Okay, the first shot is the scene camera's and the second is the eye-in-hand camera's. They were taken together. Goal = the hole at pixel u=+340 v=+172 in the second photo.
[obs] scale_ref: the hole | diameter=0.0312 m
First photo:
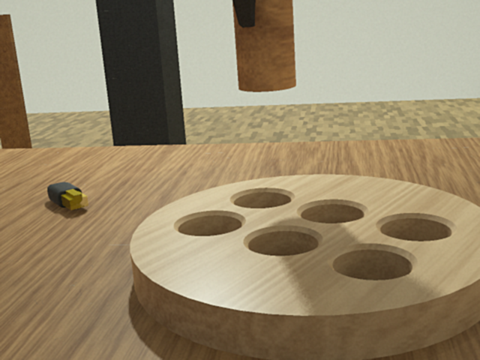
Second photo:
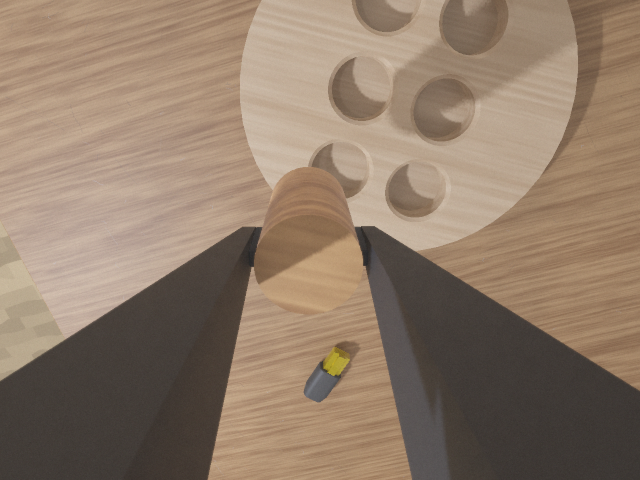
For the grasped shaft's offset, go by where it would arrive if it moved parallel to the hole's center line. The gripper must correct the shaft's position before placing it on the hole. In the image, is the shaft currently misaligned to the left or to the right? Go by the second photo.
To the left
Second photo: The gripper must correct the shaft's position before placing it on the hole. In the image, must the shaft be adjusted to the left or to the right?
To the right
